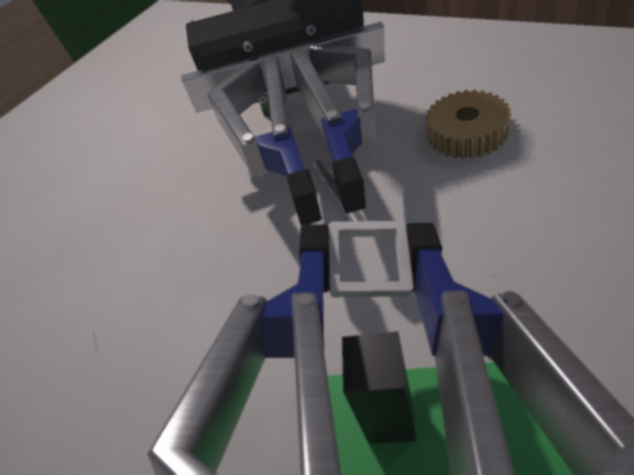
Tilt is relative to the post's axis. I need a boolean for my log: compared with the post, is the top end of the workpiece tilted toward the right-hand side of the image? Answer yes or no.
yes
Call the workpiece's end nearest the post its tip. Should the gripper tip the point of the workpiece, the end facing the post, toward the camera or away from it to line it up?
Toward the camera
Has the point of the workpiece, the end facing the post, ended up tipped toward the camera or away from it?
Away from it
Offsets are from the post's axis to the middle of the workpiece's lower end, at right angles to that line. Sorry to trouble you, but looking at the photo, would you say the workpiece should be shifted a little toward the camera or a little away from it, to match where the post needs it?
toward
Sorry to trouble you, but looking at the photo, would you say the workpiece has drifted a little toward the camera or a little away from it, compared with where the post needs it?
away
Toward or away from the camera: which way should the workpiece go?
Toward the camera
